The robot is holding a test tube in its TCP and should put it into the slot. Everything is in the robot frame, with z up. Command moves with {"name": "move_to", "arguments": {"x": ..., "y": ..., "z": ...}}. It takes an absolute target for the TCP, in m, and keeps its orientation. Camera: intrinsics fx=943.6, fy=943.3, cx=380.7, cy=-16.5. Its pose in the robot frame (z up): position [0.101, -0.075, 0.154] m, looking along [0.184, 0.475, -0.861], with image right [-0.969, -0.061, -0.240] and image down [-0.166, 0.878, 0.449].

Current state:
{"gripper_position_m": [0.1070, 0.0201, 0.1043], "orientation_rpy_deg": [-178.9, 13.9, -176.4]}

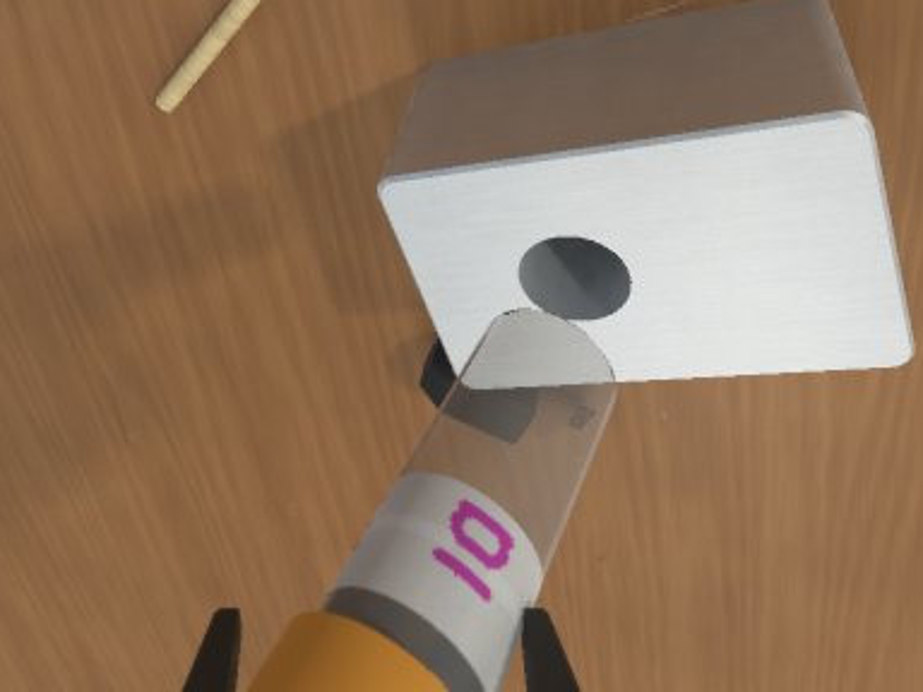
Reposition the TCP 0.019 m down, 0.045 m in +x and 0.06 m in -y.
{"name": "move_to", "arguments": {"x": 0.1520, "y": -0.0399, "z": 0.0853}}
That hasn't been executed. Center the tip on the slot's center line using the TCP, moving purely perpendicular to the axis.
{"name": "move_to", "arguments": {"x": 0.1035, "y": 0.0373, "z": 0.1043}}
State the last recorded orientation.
[-178.9, 13.9, -176.4]
